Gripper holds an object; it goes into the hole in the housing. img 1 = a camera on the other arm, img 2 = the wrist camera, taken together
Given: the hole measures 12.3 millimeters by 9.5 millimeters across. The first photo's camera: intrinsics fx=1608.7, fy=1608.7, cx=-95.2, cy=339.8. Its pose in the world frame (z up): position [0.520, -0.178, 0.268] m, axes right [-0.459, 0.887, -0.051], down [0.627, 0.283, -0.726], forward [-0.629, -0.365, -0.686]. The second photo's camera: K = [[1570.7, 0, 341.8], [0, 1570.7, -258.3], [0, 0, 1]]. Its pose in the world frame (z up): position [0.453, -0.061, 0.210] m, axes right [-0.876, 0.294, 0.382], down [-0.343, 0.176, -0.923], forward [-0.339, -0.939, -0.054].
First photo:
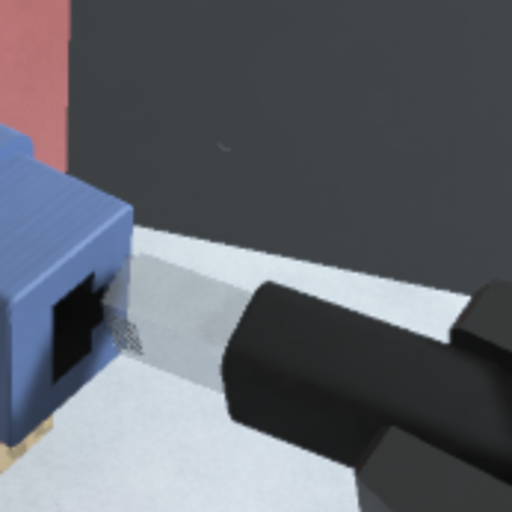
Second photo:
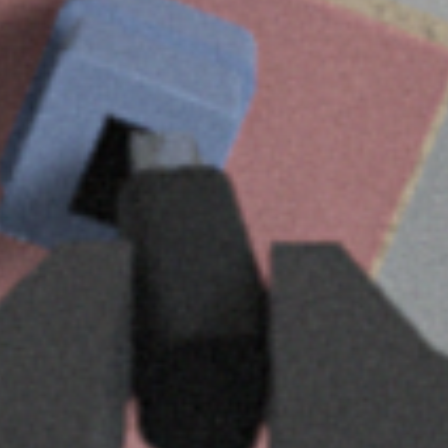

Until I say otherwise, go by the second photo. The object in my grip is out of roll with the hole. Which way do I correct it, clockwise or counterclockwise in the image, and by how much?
Clockwise, by 21°.
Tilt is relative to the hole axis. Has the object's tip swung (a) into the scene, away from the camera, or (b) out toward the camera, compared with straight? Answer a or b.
b
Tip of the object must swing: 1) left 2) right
2
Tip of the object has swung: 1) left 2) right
1
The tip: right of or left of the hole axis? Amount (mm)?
right, 5.2 mm
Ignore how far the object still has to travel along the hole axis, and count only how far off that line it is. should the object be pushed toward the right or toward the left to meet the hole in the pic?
toward the left
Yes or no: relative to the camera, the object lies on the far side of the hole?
No
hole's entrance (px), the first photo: (72, 329)
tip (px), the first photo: (120, 303)
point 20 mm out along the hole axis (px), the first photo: (224, 412)
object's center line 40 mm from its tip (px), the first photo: (478, 437)
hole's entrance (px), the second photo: (116, 173)
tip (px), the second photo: (162, 180)
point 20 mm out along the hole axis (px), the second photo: (99, 244)
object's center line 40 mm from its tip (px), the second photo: (204, 370)
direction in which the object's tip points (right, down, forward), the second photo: [-0.20, -0.14, 0.97]
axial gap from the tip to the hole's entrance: 2.8 mm
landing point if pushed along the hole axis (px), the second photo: (163, 171)
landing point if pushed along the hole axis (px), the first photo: (99, 292)
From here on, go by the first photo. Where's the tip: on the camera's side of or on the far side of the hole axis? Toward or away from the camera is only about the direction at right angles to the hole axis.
far side
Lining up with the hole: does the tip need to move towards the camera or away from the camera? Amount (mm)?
towards, 1.6 mm
